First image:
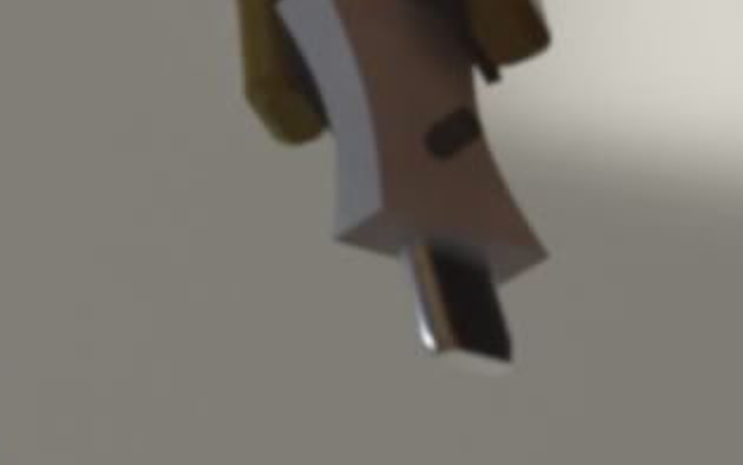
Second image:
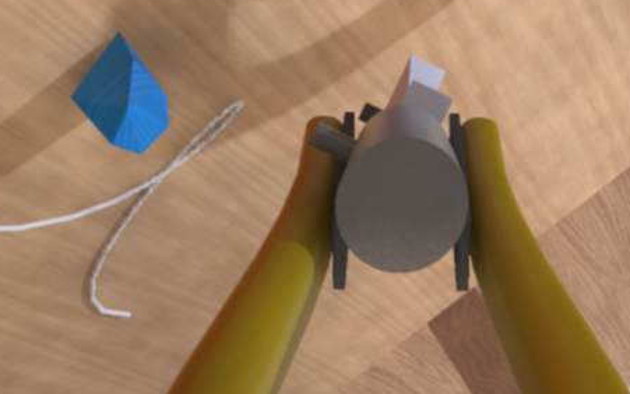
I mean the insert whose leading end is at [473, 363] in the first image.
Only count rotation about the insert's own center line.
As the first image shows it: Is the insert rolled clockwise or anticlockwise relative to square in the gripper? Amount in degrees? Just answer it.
anticlockwise, 25°
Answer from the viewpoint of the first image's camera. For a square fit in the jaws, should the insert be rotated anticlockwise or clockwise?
clockwise
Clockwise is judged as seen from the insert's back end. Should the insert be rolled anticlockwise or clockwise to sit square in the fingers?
anticlockwise
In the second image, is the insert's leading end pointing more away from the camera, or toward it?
away
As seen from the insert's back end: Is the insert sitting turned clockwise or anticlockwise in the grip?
clockwise
